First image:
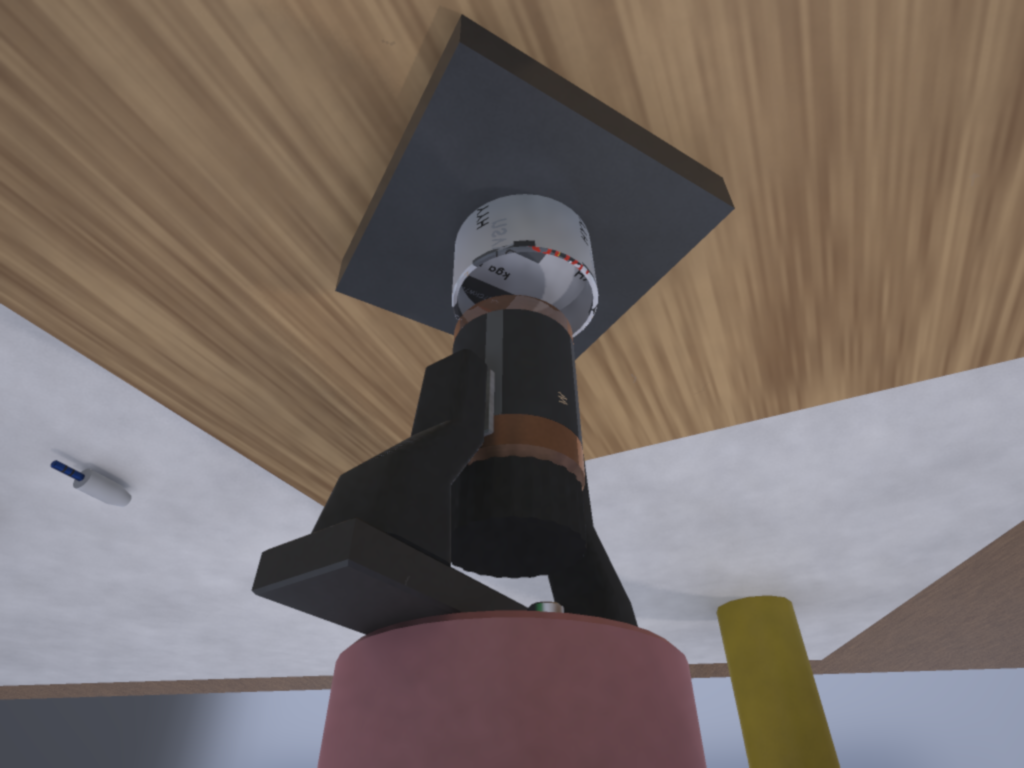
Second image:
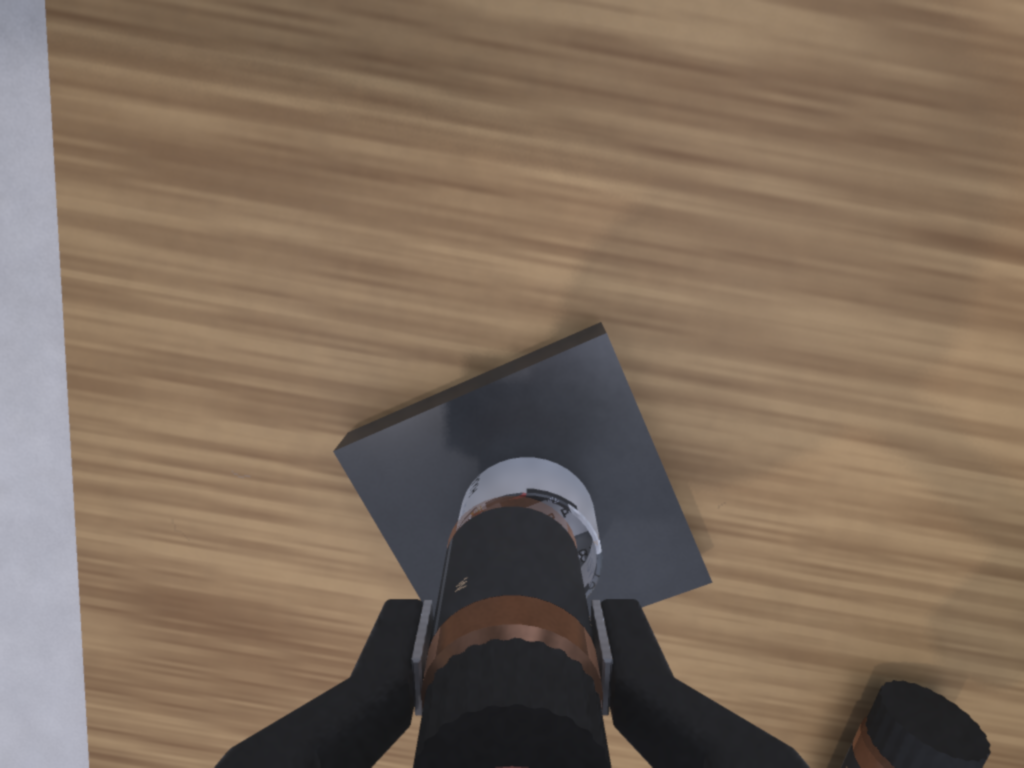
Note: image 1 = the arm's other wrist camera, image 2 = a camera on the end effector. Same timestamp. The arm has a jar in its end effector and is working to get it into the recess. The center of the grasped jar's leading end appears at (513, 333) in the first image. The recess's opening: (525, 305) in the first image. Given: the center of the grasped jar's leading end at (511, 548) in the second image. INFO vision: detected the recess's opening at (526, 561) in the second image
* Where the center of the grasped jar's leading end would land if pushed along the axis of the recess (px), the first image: (512, 322)
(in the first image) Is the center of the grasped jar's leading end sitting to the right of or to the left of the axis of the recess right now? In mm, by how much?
3.1 mm left
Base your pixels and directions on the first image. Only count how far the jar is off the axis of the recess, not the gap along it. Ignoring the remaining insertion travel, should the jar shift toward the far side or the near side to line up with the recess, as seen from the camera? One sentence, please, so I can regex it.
It should shift toward the near side.
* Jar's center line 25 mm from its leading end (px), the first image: (513, 415)
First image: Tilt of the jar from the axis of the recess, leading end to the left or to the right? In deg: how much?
1° right
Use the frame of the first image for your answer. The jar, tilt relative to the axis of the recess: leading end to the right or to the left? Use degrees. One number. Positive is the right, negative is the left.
1
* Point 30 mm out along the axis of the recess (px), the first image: (529, 407)
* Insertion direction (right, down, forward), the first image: [-0.02, -0.79, 0.61]
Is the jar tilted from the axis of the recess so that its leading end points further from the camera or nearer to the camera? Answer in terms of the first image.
Further
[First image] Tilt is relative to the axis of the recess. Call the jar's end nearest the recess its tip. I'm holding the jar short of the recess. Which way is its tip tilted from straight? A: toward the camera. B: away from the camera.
B
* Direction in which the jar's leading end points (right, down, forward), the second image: [0.00, -0.30, 0.95]
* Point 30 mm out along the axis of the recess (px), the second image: (524, 656)
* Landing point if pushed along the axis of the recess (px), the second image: (512, 539)
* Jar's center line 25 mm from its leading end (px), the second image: (511, 625)
